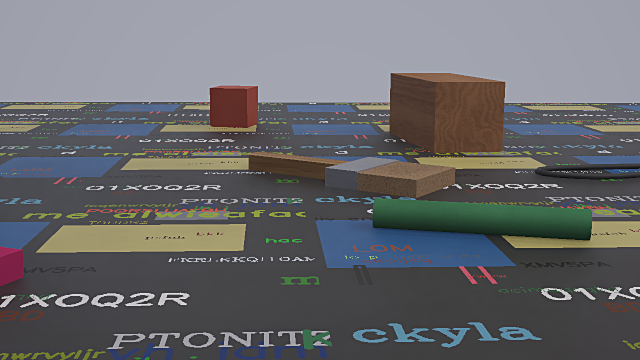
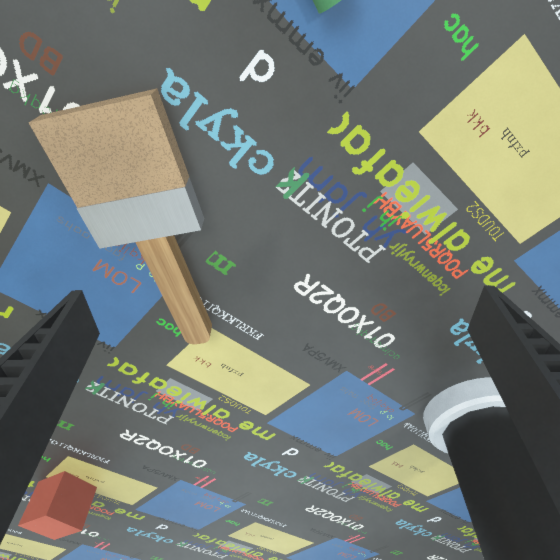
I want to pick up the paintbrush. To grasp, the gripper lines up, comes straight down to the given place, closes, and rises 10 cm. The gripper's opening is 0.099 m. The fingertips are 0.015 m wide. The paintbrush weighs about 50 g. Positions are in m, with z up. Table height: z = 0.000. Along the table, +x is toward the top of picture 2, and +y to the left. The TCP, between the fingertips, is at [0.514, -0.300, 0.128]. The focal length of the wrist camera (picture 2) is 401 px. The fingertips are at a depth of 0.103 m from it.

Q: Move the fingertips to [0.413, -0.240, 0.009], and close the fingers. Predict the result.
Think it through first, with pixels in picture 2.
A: Open fingertips: [111, 302] and [263, 300]
Their height above the table: 0.009 m
Way in: clear.
The fingers overlap it by 0.003 m from their tips.
Width at the pads: 0.021 m
Once gripped, the pads press on it head-on.
Weight: about 50 g
Center of mass: [145, 219], 0.061 m horizontally from the middle of where it's gripped
The pads can hold that.
Answer: It's held firmly, and lifts cleanly.
